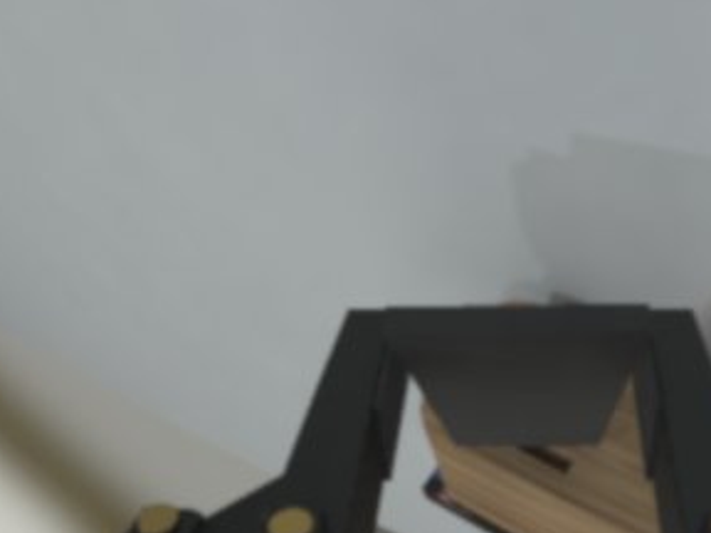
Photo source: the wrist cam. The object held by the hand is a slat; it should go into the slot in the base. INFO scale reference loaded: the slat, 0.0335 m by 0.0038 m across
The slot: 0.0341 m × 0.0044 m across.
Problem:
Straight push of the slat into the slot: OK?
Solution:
No. Swing the slat's tail end 18° away from the camera, pivoting on its tip. Roll it 31° clockwise, as seen from its tail end. Shift the slat 0.0041 m left and 0.0037 m away from the camera. Then push it straight in.
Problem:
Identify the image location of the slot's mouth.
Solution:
(509,434)
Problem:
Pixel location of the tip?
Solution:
(527,438)
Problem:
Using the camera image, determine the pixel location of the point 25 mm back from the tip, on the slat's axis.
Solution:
(525,420)
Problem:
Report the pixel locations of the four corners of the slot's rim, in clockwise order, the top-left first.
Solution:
(455,397), (575,459), (565,473), (445,410)
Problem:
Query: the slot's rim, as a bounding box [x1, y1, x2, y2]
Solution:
[445, 397, 575, 473]
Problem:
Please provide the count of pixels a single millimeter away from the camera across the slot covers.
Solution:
3.7
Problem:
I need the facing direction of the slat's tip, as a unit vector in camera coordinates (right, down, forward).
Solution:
[0.00, 0.25, 0.97]
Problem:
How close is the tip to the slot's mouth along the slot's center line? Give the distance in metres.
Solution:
0.0033 m
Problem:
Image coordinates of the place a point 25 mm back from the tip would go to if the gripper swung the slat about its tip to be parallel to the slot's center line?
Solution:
(519,385)
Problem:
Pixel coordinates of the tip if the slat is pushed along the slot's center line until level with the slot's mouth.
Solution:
(528,445)
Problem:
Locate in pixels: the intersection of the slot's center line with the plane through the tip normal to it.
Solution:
(507,428)
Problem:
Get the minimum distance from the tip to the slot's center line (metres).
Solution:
0.0056
